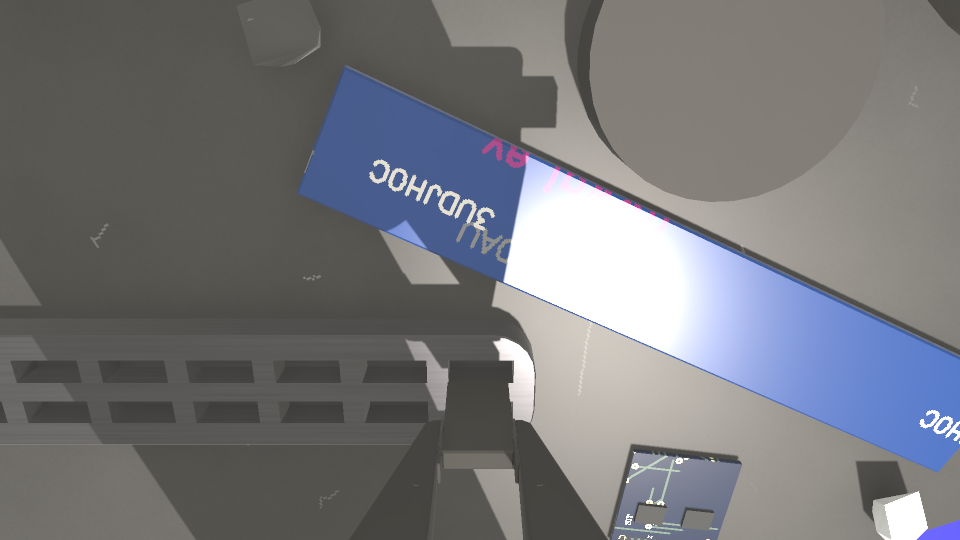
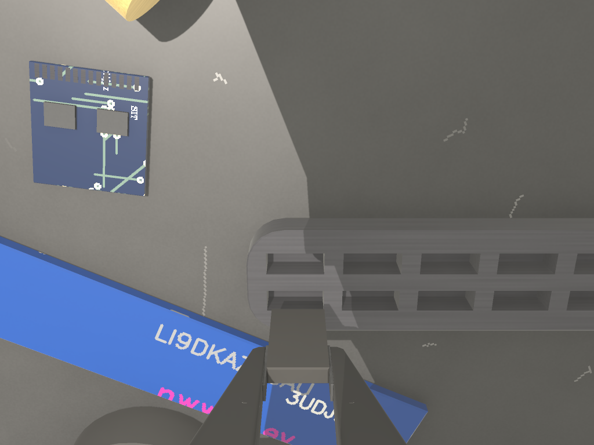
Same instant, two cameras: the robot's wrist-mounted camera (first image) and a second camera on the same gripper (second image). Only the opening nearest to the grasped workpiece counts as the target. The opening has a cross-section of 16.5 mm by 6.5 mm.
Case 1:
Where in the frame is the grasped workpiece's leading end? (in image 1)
(477, 389)

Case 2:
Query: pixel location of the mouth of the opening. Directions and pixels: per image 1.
(480, 371)

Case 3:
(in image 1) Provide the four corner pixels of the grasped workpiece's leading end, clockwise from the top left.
(447, 381), (508, 381), (507, 397), (447, 397)

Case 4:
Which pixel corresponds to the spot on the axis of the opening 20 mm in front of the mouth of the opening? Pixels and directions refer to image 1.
(481, 416)

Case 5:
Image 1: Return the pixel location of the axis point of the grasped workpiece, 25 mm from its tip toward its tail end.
(477, 453)

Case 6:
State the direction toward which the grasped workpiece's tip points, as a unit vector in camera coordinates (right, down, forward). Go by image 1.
[0.00, -0.35, 0.94]

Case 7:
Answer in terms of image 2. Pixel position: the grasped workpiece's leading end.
(298, 315)

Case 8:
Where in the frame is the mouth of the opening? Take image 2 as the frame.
(295, 300)

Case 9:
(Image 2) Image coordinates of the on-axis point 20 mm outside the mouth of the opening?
(295, 338)

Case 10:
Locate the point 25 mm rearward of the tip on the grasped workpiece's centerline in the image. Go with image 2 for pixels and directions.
(298, 370)

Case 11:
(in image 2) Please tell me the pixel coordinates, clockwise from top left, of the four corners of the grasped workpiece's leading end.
(271, 308), (324, 308), (324, 322), (271, 322)

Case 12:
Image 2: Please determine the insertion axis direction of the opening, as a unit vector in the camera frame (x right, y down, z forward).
[0.00, -0.35, 0.94]

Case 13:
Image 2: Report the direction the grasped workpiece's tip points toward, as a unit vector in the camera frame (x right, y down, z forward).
[0.00, -0.35, 0.94]

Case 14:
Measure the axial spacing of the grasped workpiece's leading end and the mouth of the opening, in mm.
8 mm

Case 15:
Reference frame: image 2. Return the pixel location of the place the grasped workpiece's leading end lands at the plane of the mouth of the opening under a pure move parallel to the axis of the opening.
(298, 300)

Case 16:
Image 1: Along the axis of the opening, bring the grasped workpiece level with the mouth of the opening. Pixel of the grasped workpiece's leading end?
(477, 372)

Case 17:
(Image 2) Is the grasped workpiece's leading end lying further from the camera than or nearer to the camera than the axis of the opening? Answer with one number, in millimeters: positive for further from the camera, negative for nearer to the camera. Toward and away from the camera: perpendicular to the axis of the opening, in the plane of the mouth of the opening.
0

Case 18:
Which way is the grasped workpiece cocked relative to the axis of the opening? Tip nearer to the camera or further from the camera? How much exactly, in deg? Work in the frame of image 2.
0°
